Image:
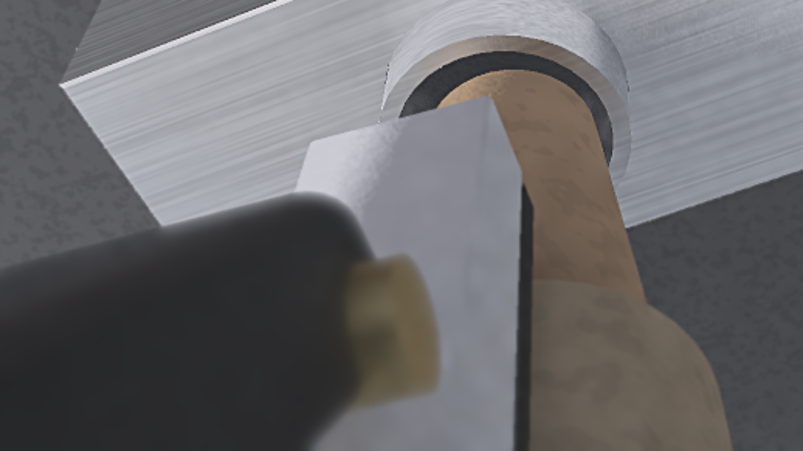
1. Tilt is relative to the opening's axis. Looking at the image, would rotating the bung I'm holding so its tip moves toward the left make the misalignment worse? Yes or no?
Yes
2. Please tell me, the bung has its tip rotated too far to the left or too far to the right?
Too far to the left.
